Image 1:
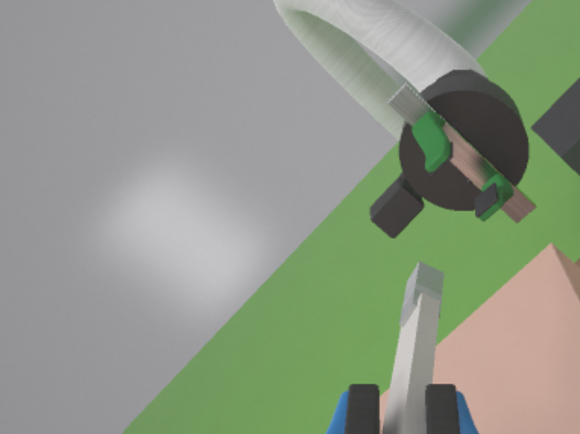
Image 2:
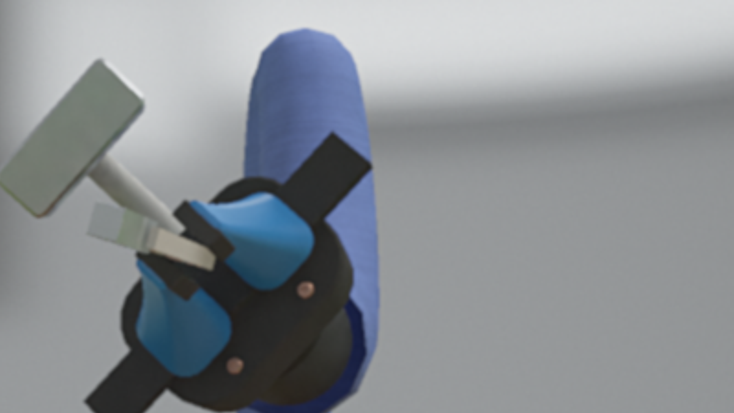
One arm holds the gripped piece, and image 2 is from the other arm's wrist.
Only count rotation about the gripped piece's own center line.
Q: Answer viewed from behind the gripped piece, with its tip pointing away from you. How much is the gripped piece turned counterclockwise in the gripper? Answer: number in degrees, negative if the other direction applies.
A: -26

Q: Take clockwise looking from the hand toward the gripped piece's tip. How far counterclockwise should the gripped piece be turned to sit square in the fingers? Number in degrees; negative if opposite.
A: +26
